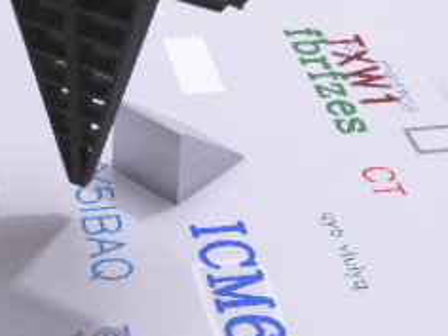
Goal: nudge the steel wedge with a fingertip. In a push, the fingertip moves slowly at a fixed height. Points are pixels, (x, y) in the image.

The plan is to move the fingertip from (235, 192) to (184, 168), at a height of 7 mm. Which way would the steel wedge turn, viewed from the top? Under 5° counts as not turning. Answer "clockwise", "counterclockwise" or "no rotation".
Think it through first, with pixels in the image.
In the image, it goes mostly left.
The center of mass is at (169, 147). Projected to the push's height, it's at (169, 159).
The push's line passes through the center of mass.
Pushing left, through the center of mass, slides it with almost no turn.
Answer: no rotation
